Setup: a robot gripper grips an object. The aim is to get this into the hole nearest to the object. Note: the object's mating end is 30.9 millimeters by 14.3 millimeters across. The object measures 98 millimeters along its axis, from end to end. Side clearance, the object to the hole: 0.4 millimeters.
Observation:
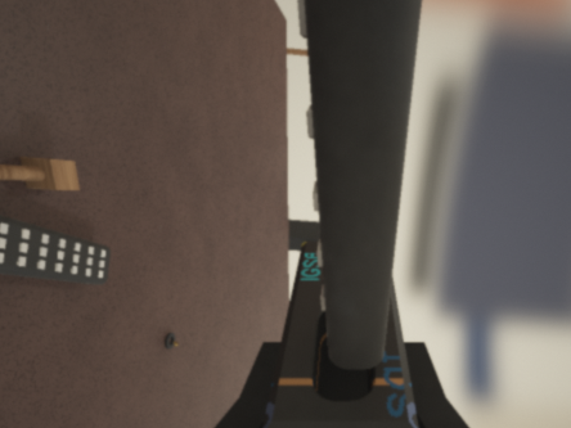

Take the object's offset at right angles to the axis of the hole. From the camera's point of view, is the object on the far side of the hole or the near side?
The far side
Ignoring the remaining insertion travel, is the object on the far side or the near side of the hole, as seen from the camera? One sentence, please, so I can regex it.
It is on the far side.
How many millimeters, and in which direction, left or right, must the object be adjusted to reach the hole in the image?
3 mm, left
